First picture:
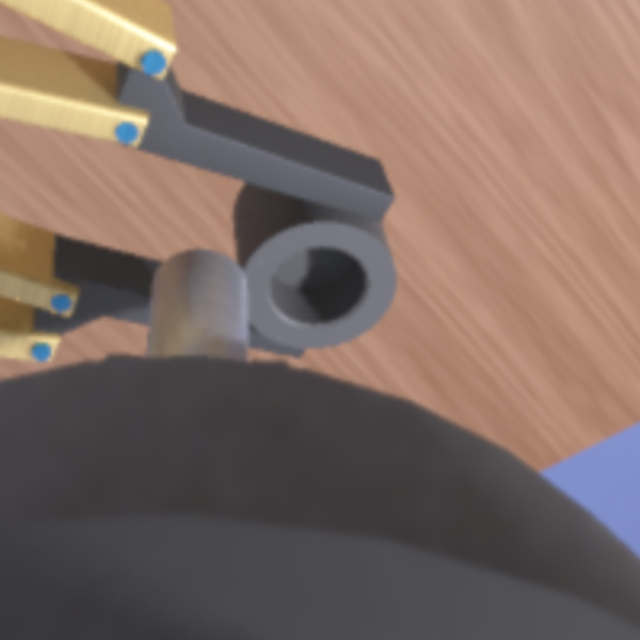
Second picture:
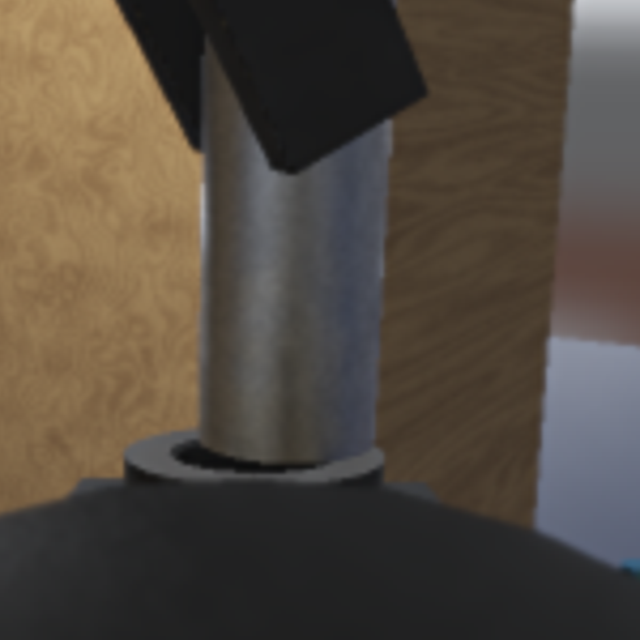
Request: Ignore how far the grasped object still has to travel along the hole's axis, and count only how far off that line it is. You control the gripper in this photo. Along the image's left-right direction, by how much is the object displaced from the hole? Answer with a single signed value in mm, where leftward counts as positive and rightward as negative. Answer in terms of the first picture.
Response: +24.5 mm
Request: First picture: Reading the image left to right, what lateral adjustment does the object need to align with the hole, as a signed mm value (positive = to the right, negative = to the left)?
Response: +24.5 mm
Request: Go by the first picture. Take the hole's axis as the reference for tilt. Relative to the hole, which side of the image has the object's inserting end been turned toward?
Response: Right
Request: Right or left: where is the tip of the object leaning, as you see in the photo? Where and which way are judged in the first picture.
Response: right
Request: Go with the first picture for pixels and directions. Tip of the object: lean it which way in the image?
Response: Left
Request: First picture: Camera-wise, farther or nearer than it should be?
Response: Nearer
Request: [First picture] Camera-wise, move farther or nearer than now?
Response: Farther
